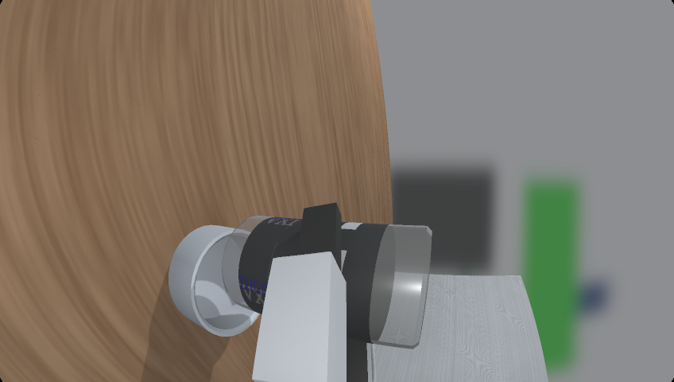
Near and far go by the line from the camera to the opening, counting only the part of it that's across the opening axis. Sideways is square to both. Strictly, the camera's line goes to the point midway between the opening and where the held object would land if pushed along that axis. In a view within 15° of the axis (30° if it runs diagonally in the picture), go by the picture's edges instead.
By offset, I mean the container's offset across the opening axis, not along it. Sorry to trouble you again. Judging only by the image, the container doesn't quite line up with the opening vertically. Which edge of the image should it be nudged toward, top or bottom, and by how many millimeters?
Bottom, 16 mm
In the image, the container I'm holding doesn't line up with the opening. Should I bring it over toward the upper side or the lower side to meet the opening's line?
lower
